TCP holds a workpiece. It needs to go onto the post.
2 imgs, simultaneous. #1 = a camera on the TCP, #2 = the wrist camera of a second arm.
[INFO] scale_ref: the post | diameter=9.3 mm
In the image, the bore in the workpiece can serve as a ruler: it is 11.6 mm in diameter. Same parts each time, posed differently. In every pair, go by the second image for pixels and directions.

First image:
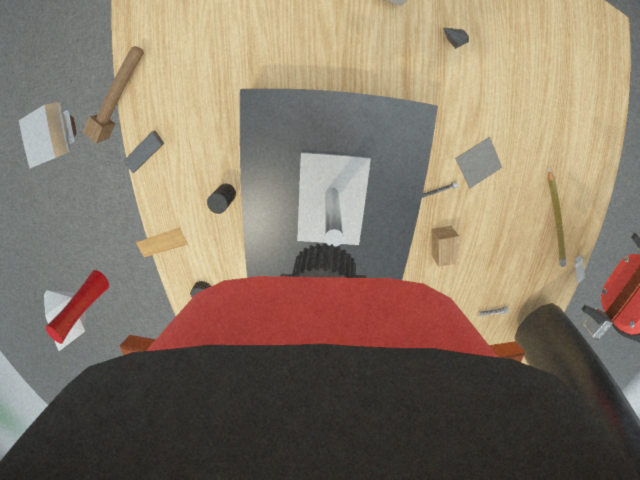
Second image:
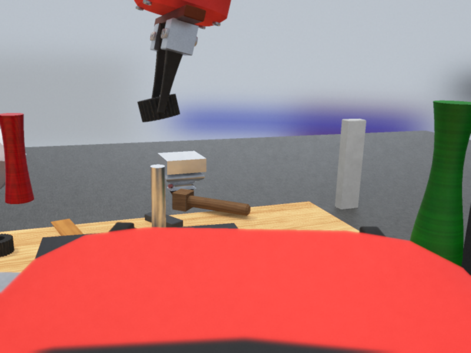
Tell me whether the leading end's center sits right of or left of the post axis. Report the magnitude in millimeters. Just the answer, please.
3 mm right
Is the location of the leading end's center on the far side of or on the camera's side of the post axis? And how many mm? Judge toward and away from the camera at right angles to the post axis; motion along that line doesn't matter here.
5 mm to the far side
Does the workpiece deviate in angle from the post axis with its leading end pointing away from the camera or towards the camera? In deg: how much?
3° towards
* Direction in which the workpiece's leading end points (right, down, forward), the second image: [0.20, 0.95, 0.23]

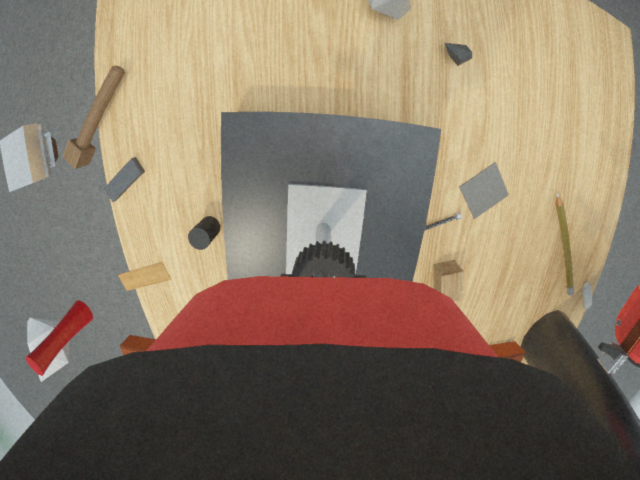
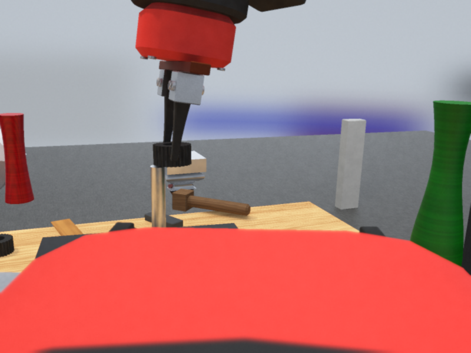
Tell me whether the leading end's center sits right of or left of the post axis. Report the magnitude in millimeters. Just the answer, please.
10 mm right
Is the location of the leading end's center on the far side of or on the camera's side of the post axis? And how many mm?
1 mm to the far side
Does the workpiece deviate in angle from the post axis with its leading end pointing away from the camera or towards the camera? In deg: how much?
3° towards
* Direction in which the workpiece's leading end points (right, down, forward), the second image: [0.00, 0.98, 0.20]

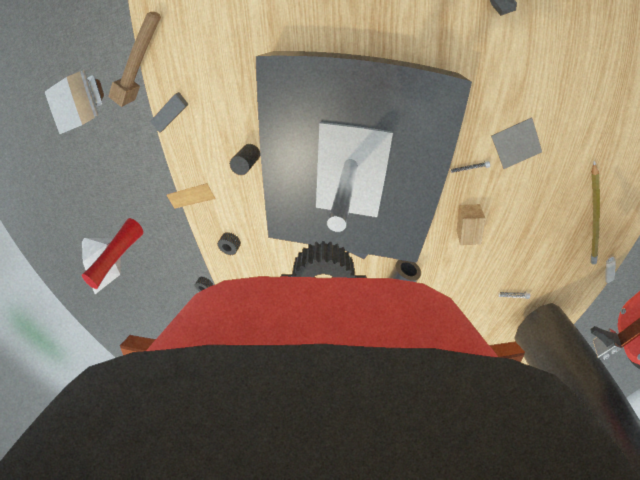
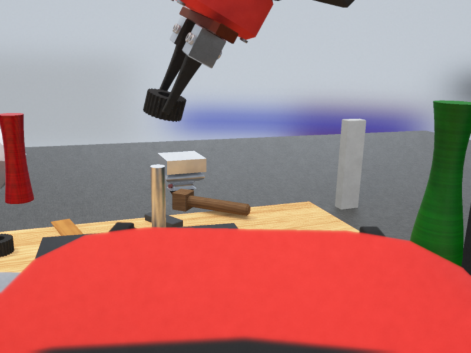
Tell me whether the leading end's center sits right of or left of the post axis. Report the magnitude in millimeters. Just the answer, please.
4 mm right
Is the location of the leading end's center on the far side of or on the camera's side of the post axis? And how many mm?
1 mm to the far side
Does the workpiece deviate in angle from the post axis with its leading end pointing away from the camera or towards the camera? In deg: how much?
8° away
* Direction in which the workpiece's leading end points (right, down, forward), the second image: [-0.29, 0.90, 0.33]

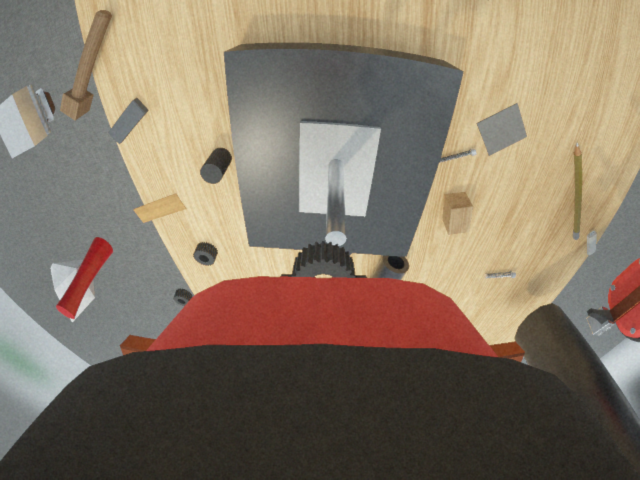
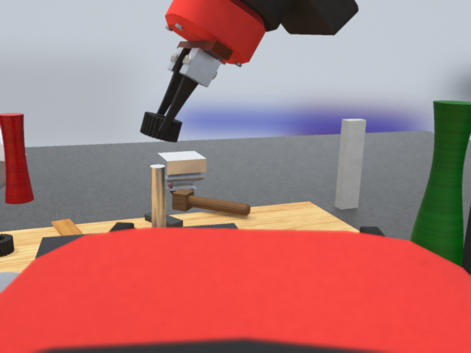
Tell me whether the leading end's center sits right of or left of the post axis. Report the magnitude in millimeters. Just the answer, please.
1 mm right
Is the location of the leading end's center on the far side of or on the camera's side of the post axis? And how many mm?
5 mm to the far side
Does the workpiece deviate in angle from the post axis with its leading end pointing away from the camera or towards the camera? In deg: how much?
1° towards
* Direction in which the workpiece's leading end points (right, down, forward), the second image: [-0.29, 0.94, 0.18]

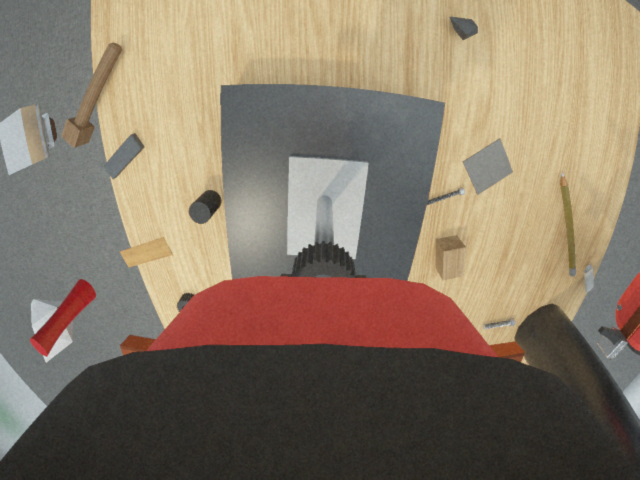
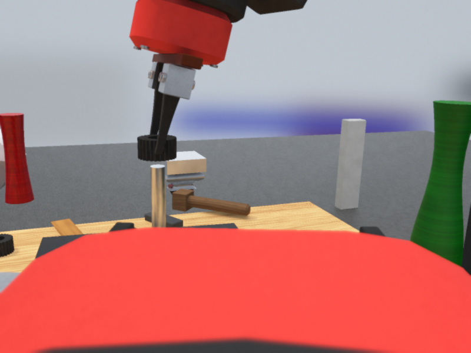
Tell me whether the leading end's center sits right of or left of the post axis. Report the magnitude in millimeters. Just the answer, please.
0 mm
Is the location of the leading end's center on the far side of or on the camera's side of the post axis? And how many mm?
0 mm
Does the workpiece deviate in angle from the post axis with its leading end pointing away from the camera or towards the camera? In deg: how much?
0°
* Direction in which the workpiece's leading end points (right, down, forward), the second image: [-0.02, 0.97, 0.25]
